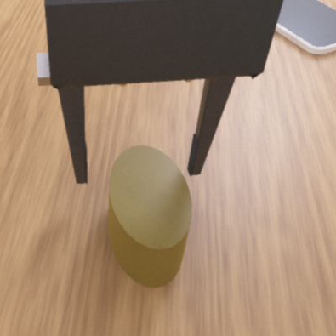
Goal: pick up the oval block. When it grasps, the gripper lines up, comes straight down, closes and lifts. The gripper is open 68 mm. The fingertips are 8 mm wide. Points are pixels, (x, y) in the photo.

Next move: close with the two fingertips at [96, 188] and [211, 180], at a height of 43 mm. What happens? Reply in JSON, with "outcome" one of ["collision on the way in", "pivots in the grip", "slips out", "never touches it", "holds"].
{"outcome": "never touches it"}
